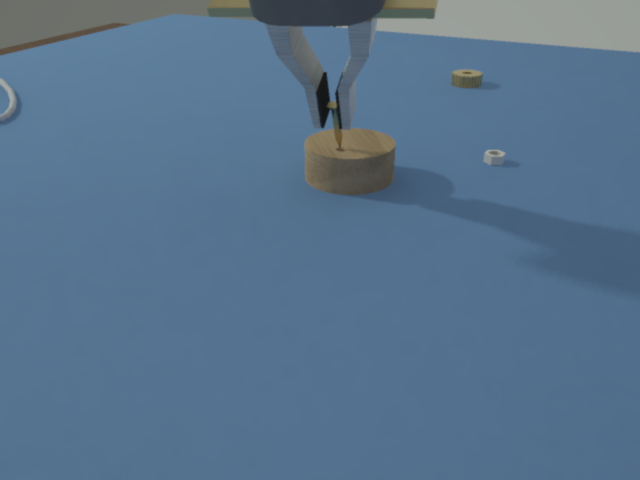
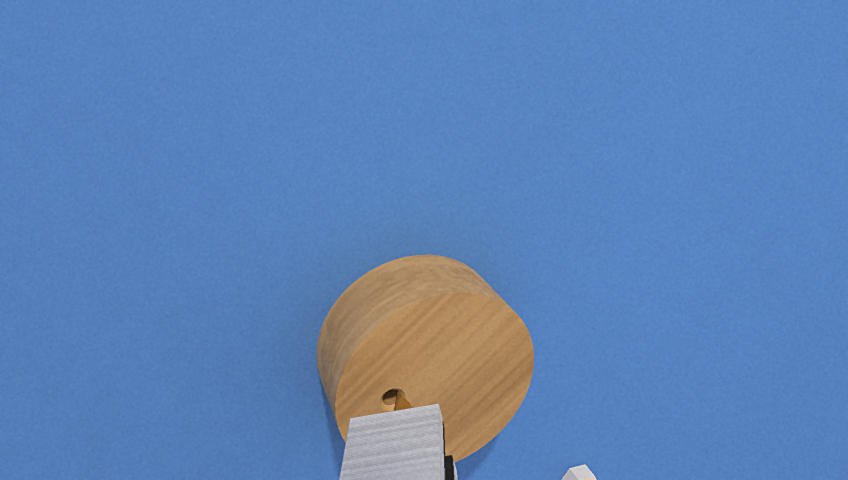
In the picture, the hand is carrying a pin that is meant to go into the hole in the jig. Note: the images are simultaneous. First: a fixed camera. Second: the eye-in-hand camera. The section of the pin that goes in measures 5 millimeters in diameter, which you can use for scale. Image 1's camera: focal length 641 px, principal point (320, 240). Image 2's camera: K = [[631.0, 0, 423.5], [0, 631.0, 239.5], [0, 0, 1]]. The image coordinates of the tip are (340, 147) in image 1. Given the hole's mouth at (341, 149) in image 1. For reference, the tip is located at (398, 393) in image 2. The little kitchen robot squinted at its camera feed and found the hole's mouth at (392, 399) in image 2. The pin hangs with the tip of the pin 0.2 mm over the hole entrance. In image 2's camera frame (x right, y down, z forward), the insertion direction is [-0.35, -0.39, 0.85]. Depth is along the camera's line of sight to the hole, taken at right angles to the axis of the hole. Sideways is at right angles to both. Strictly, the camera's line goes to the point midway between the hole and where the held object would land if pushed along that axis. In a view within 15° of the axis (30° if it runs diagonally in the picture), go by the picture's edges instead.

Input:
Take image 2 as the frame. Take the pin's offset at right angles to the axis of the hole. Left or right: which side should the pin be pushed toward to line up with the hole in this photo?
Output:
left
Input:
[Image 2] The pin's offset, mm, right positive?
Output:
2.3 mm
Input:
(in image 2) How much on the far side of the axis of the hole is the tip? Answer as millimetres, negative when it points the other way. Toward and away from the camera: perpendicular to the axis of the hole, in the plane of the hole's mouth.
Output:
-1.1
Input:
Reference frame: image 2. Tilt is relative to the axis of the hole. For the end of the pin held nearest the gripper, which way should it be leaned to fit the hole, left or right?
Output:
right
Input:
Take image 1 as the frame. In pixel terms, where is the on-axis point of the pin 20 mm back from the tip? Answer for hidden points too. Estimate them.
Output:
(336, 119)
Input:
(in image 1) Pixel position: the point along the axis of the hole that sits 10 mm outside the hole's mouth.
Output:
(341, 134)
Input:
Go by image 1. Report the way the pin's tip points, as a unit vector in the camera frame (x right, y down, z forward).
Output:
[0.13, 0.81, 0.57]
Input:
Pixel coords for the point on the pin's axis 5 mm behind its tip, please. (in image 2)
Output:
(401, 404)
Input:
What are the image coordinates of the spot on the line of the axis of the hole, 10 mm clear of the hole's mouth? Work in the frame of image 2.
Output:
(404, 422)
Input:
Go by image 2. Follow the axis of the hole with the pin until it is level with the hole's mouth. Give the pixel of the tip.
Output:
(398, 392)
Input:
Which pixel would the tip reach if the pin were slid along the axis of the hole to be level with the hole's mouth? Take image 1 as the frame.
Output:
(340, 148)
